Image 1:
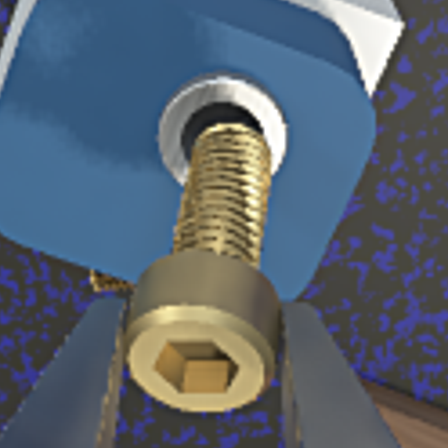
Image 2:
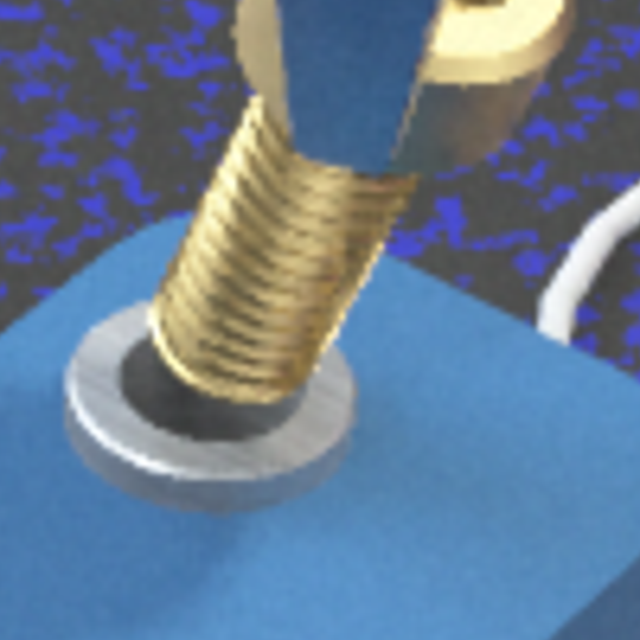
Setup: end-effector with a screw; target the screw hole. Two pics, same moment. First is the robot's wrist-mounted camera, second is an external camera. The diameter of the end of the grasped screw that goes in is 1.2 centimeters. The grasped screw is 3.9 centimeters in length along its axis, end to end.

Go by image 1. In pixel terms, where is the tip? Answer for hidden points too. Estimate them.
(233, 153)
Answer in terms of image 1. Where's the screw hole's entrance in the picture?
(222, 140)
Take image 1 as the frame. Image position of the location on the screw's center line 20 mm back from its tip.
(216, 253)
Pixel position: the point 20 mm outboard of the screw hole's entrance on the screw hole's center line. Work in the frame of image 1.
(223, 204)
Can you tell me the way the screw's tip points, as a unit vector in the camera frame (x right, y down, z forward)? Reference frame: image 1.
[0.12, -0.56, 0.82]
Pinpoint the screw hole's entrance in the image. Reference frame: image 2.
(212, 381)
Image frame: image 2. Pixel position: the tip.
(231, 337)
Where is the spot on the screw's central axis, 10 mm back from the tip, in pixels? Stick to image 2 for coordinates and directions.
(280, 244)
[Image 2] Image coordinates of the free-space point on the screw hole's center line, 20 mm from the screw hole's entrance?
(239, 144)
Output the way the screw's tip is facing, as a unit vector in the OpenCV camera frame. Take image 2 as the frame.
[-0.15, 0.52, 0.84]
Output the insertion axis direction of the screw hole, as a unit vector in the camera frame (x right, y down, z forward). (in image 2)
[0.05, 0.70, 0.71]
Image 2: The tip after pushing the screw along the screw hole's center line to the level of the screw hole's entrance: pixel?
(227, 369)
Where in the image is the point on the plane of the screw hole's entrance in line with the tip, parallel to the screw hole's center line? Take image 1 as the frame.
(232, 144)
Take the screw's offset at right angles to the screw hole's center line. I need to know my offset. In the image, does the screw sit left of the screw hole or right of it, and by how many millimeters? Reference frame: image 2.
Right of it, 0.9 mm
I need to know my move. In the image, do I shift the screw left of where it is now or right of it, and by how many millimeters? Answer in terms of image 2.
Left of it, 0.9 mm
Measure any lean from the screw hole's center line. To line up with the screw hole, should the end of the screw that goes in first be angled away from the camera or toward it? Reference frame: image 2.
toward
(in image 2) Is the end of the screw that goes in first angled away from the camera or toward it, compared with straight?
away
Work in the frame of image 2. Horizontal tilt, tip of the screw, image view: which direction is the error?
Left
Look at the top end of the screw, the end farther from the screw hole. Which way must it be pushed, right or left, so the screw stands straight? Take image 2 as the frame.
Left
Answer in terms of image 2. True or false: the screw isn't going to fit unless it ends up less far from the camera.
True
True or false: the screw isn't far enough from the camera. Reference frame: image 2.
False
